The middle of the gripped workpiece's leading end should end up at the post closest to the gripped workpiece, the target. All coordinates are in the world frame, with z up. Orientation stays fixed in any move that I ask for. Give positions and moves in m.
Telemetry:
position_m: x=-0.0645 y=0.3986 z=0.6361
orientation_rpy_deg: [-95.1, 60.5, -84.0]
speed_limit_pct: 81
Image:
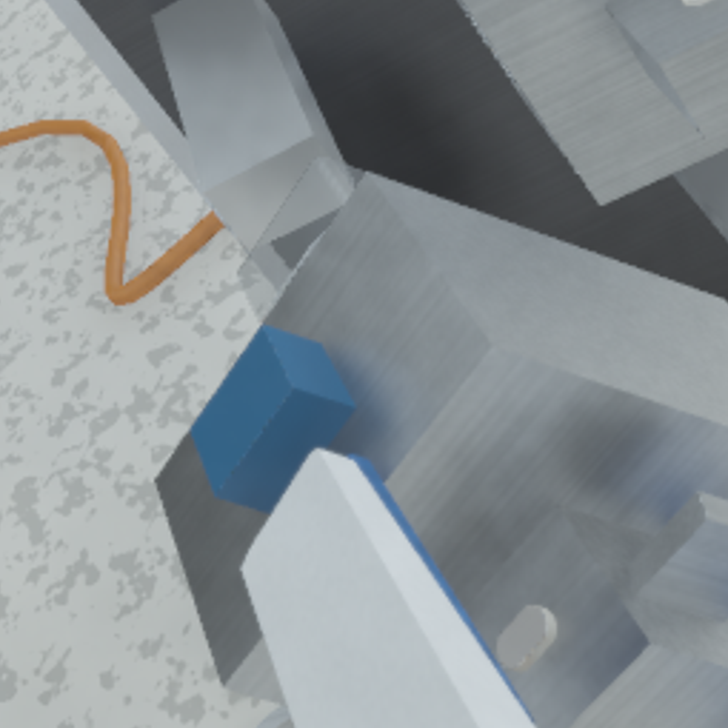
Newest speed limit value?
81%
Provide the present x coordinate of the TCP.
-0.0645 m
